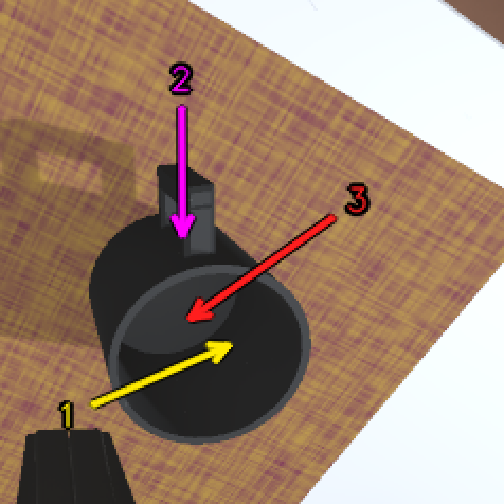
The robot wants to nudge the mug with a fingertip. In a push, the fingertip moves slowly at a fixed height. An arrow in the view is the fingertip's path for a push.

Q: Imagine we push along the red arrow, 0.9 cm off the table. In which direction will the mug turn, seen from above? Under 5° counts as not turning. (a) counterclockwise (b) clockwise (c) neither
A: b
